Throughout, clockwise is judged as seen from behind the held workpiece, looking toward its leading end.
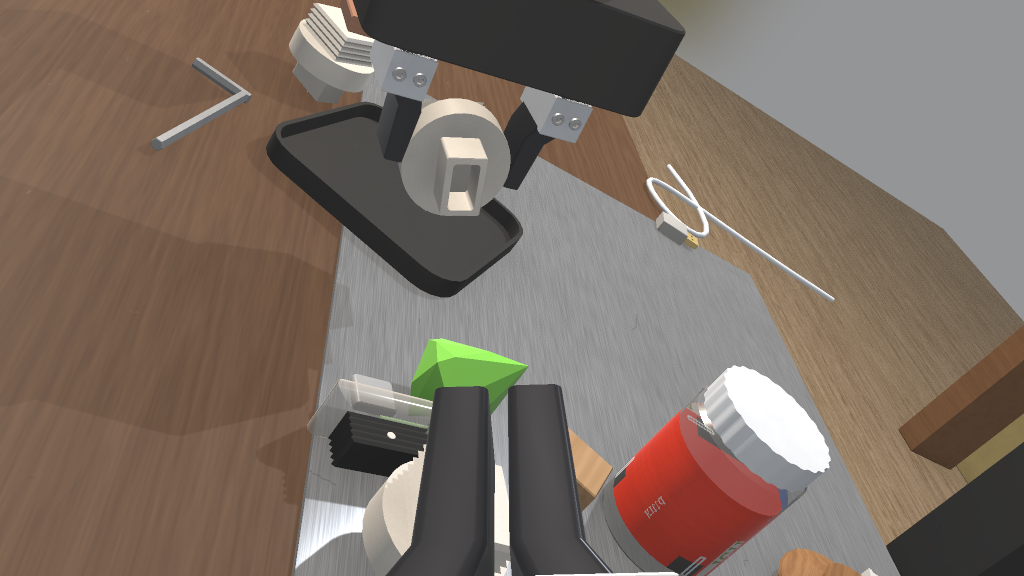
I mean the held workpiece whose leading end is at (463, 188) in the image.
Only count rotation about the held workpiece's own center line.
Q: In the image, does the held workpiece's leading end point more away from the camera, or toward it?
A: Toward
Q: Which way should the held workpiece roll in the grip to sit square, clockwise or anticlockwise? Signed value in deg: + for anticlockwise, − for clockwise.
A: 14
